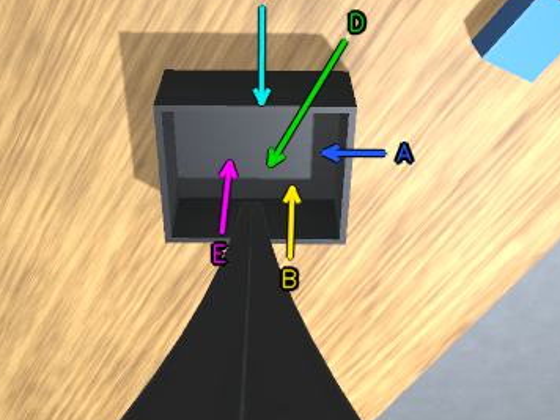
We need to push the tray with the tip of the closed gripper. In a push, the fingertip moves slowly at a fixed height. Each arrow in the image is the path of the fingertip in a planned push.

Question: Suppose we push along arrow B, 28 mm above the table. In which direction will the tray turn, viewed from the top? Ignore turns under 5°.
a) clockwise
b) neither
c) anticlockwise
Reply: c

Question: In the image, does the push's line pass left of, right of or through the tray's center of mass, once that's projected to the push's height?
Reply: Right of it

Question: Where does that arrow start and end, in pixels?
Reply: From [290, 257] to [292, 188]
